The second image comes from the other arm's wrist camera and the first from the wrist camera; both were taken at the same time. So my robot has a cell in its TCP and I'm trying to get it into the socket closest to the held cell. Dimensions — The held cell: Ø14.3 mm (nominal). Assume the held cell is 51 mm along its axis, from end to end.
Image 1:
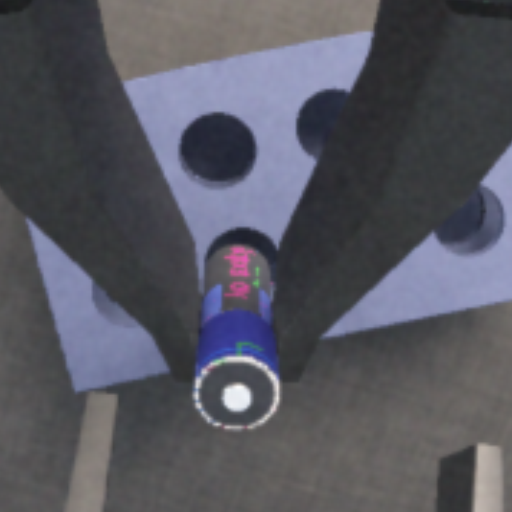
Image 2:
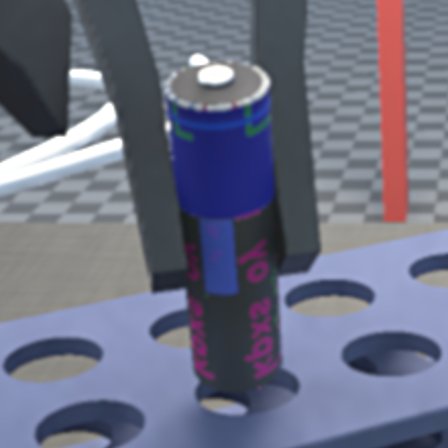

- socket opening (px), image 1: x=242, y=265
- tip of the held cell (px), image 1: x=237, y=274
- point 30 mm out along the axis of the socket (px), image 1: x=246, y=295
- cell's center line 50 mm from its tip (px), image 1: x=236, y=395
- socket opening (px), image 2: x=247, y=388
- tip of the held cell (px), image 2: x=237, y=364
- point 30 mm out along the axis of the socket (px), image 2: x=234, y=214
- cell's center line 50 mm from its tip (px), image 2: x=216, y=82
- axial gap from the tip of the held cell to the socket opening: 5.0 mm
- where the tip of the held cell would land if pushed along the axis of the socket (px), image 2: x=240, y=392
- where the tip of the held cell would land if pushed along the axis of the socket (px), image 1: x=236, y=270

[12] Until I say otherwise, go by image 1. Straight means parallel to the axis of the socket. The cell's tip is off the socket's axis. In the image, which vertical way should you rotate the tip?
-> Down

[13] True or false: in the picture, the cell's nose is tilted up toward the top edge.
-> True

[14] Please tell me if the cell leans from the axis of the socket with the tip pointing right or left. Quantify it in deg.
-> right, 1 degree
